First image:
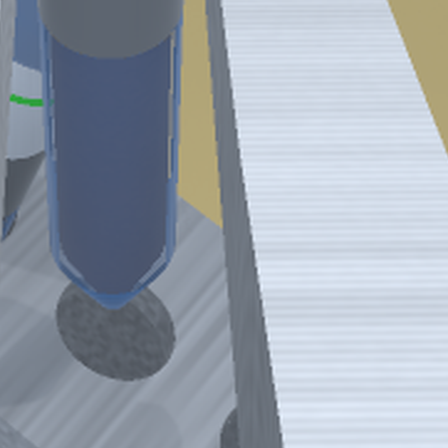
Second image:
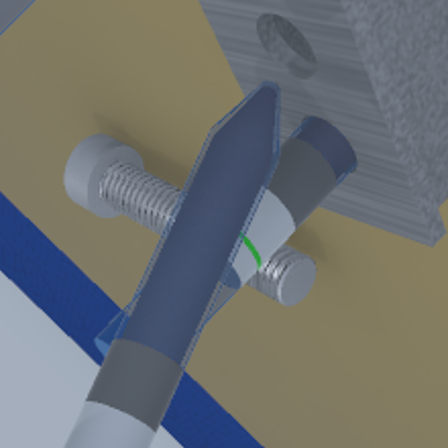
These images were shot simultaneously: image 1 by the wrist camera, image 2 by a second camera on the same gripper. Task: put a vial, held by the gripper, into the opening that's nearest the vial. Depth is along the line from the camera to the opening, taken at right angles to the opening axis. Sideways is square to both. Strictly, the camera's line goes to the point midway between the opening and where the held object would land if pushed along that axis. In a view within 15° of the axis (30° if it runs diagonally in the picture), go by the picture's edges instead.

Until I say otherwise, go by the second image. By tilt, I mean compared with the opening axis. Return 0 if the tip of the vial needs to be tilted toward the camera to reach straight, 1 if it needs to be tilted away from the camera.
0
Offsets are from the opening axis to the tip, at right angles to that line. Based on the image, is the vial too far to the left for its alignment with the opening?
No
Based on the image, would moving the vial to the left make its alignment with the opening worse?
No
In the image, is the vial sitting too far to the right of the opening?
Yes
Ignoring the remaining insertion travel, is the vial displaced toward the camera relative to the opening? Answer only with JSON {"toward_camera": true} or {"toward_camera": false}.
{"toward_camera": true}
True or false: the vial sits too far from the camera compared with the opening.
False
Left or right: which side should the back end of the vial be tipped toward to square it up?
Left
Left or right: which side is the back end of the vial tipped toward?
Right
